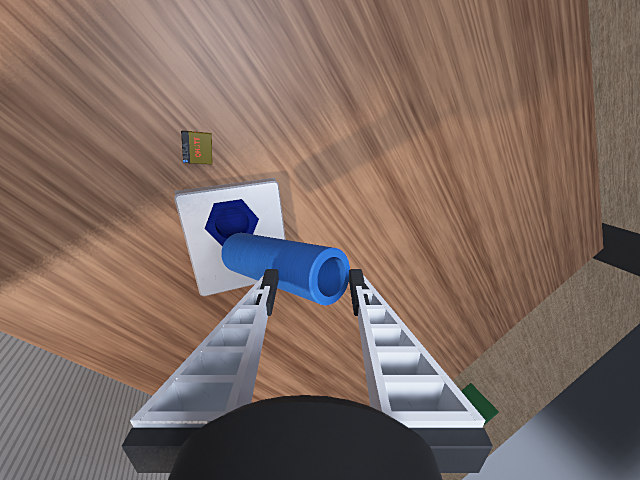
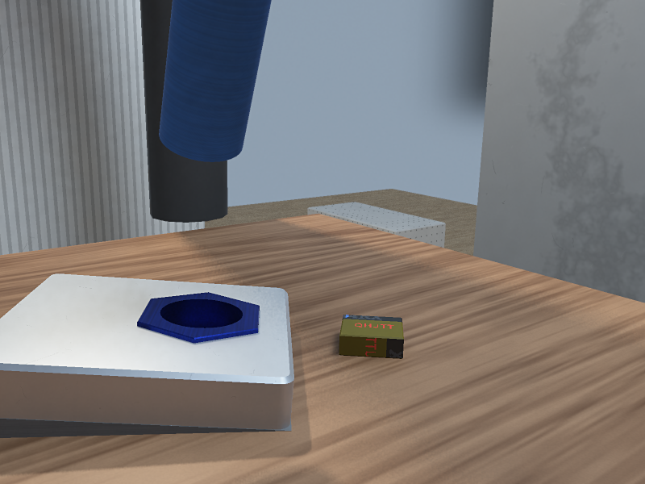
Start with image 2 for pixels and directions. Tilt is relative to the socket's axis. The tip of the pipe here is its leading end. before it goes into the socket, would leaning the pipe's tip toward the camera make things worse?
no

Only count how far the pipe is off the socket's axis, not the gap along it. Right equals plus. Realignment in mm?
3.7 mm

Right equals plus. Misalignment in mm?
-3.7 mm

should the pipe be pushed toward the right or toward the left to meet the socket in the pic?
toward the right

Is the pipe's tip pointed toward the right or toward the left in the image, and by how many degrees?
Toward the left, 5°

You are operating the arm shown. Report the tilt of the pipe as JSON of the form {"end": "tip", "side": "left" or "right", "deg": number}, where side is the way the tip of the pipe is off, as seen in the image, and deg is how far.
{"end": "tip", "side": "left", "deg": 5}
